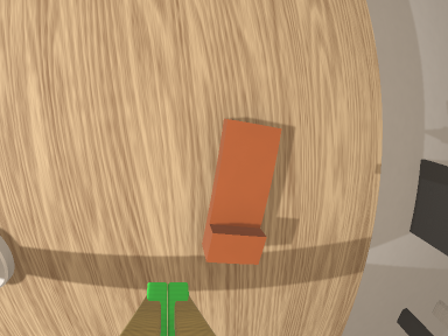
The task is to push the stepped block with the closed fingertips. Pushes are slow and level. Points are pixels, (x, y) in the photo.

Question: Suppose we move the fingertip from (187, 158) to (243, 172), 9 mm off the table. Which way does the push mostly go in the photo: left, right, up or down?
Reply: right

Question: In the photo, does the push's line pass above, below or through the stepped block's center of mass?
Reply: Above it

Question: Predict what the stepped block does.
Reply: It slides, and turns clockwise by about 25° (seen from above).
